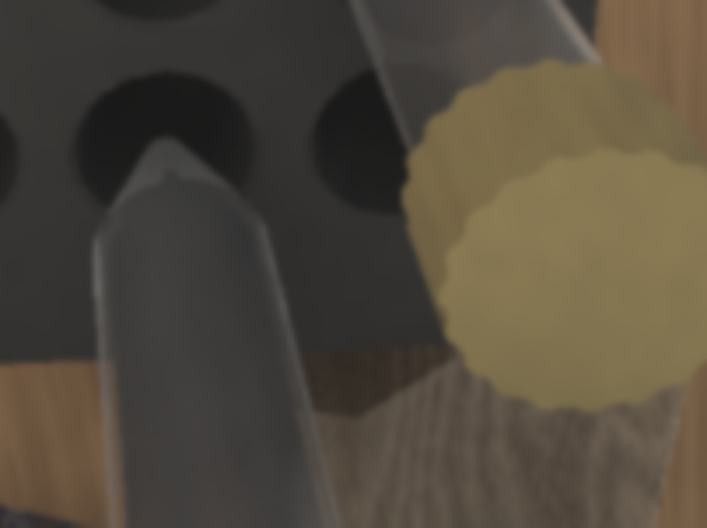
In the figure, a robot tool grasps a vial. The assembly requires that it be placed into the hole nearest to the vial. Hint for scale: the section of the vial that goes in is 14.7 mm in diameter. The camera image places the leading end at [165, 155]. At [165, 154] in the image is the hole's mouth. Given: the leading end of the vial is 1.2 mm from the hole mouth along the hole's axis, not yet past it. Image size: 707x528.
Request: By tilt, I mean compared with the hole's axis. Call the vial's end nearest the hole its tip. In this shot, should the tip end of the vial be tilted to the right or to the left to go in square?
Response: It should be tilted to the right.
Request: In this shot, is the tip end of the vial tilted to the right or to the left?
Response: It's tilted to the left.
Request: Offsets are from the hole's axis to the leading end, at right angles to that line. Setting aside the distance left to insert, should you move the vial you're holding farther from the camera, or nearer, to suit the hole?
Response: Farther
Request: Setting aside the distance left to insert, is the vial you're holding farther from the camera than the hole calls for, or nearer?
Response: Nearer
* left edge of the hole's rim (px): [76, 163]
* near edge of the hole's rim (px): [157, 77]
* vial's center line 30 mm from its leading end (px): [207, 419]
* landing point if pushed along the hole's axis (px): [164, 146]
